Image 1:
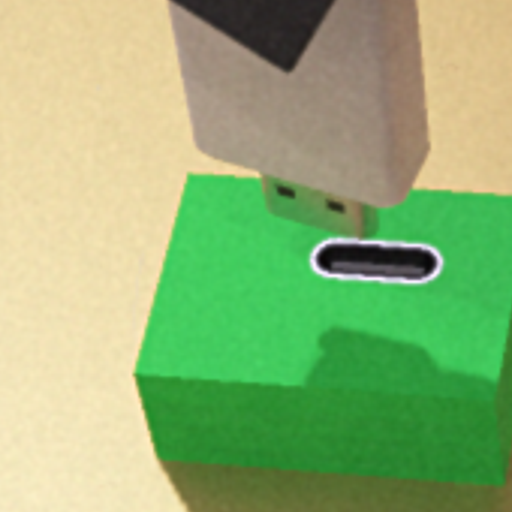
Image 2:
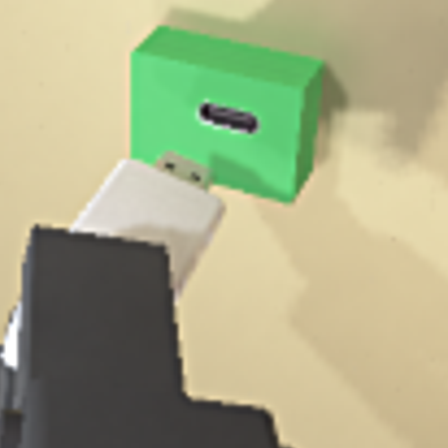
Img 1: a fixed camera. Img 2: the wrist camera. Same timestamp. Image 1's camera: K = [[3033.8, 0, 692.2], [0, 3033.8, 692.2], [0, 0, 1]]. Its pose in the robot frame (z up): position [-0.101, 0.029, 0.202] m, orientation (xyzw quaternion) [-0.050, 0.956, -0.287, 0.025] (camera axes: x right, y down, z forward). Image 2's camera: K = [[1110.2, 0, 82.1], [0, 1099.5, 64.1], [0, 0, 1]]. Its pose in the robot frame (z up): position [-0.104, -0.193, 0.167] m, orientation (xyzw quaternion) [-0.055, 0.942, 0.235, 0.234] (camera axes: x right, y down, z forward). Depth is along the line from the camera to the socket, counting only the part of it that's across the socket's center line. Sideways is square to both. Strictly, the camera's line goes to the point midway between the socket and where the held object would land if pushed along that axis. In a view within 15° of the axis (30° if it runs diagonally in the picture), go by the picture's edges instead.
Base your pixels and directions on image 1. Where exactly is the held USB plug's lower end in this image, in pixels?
(322, 216)

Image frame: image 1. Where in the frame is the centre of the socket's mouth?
(376, 261)

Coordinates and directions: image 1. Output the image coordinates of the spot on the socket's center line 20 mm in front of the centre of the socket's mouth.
(344, 58)

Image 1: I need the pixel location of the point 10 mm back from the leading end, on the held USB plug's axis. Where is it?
(308, 120)

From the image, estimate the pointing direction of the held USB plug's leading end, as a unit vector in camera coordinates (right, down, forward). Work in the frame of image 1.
[-0.02, 0.50, 0.87]

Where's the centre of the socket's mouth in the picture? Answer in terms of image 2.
(228, 118)

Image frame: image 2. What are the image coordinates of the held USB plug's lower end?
(189, 165)

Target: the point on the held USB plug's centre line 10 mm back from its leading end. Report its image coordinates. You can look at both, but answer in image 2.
(162, 206)

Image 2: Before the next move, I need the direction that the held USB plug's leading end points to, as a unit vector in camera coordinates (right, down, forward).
[0.43, -0.48, 0.77]

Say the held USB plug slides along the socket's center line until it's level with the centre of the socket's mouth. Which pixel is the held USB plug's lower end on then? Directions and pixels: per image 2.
(212, 136)

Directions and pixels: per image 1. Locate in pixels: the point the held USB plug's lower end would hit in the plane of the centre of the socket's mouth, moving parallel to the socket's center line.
(336, 298)

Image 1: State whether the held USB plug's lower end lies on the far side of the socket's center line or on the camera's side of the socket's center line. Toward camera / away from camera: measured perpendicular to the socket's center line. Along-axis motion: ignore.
Camera's side

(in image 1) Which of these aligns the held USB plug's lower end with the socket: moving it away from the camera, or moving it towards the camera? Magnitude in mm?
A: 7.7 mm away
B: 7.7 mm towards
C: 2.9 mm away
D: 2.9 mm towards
C

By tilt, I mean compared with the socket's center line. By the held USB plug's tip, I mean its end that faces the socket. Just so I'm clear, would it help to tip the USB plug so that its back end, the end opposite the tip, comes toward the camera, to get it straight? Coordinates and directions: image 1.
No

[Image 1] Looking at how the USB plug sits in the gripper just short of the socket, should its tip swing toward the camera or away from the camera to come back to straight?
Its tip should swing 4° toward the camera.

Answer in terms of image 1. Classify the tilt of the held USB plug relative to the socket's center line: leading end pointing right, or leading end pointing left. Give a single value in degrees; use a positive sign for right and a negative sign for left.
-1

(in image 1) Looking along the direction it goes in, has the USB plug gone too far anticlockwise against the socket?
No

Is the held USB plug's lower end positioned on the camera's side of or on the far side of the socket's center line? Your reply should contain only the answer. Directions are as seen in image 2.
Far side

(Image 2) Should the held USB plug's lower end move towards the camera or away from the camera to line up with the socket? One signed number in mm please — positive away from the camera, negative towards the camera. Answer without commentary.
-4.3
